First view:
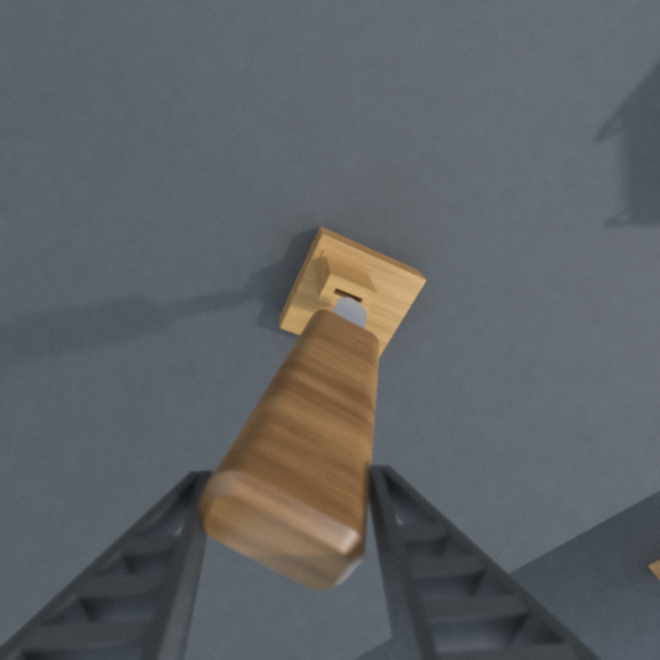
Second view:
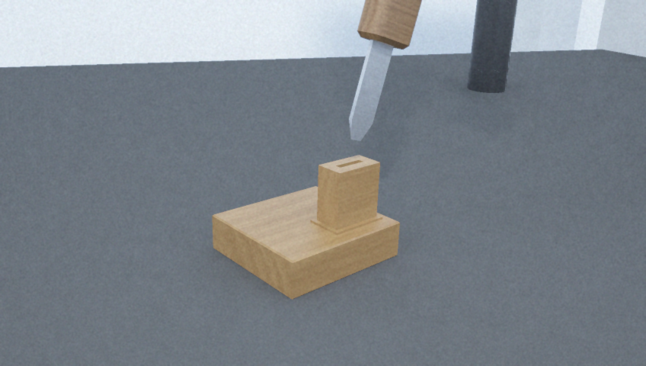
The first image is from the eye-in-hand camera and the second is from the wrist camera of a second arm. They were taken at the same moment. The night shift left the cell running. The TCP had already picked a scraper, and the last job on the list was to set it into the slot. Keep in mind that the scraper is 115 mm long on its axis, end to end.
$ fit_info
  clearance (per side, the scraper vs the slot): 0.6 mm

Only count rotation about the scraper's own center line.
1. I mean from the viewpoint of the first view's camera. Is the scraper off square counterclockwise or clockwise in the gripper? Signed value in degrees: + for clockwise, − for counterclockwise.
24

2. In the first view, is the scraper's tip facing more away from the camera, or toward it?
away

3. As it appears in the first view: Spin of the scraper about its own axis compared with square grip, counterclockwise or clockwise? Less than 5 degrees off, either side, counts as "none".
clockwise
